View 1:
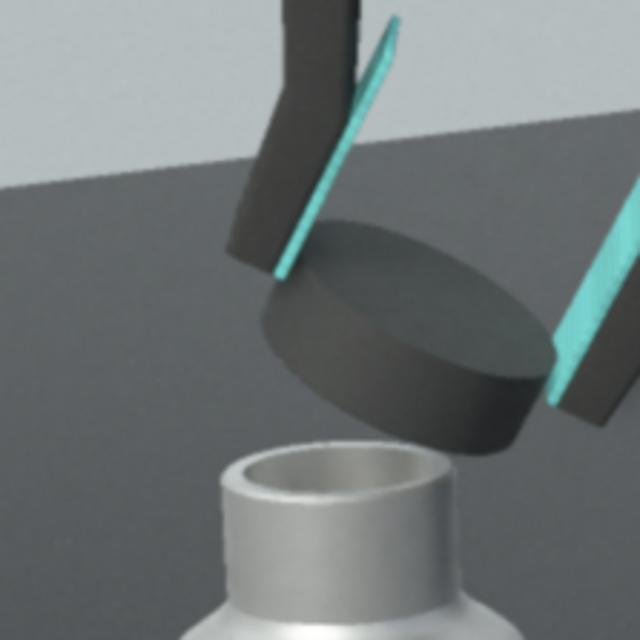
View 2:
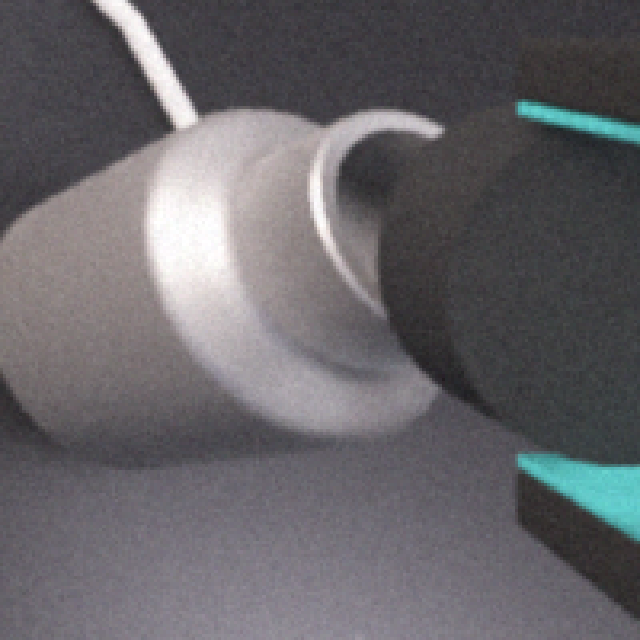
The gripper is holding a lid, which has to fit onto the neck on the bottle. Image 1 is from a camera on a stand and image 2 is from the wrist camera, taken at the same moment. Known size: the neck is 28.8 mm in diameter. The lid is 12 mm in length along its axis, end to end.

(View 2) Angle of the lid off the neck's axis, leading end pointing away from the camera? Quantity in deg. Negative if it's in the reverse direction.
17

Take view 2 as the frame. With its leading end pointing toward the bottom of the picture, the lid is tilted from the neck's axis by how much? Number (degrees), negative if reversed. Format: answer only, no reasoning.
-25

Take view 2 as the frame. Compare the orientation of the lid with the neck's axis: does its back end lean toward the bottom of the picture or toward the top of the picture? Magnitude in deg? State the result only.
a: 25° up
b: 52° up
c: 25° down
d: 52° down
c
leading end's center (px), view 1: (387, 375)
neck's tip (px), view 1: (338, 468)
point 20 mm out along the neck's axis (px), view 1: (330, 309)
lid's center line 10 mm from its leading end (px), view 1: (423, 307)
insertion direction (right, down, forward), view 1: [0.05, 0.98, 0.17]
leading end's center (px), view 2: (533, 259)
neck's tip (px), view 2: (428, 224)
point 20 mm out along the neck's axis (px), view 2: (569, 178)
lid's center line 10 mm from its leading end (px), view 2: (608, 288)
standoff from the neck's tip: 11.3 mm
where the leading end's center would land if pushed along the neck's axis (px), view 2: (454, 280)
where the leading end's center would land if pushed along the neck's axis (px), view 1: (391, 465)

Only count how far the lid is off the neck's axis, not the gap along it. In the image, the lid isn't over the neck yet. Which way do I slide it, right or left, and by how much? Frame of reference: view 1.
Left, 6.6 mm

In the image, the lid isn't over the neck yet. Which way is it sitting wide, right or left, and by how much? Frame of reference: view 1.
Right, 6.6 mm
